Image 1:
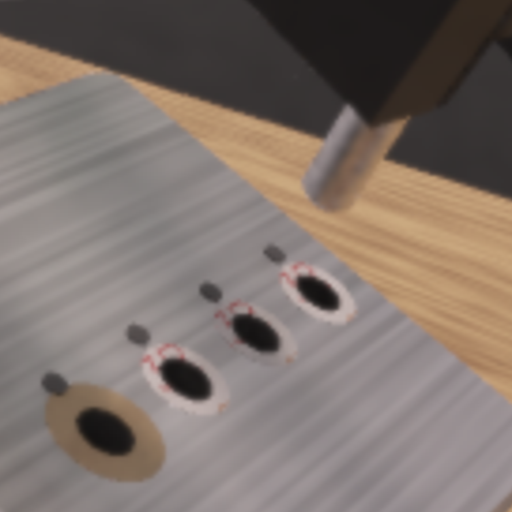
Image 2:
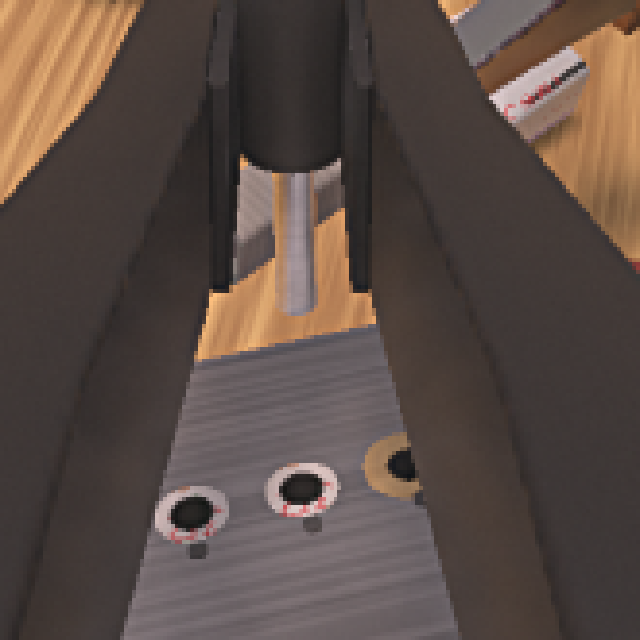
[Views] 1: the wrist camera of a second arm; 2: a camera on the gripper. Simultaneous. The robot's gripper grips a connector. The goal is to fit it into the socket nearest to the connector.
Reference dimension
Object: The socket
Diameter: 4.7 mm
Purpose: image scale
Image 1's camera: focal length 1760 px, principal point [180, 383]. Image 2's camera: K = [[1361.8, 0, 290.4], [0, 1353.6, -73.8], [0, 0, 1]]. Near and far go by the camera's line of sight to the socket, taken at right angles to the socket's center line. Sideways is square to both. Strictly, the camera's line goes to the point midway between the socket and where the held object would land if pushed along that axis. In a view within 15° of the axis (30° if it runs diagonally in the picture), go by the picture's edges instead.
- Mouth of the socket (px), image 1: [185, 379]
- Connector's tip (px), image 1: [323, 198]
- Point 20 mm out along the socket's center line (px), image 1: [313, 187]
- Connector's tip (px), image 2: [297, 307]
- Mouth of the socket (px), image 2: [301, 488]
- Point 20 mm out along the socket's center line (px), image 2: [281, 328]
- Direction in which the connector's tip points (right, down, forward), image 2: [0.02, 0.94, 0.35]
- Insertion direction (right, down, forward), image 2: [0.10, 0.93, 0.35]
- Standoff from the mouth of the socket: 20.9 mm
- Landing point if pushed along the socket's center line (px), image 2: [317, 474]
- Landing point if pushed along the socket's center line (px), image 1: [187, 400]
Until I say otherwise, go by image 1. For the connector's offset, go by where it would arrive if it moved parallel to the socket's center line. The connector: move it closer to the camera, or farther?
Farther
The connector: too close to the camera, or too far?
Too close
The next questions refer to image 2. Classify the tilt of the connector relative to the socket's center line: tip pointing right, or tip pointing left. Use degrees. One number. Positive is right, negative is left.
-4
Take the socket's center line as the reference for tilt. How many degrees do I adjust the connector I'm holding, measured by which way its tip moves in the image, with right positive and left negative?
4°
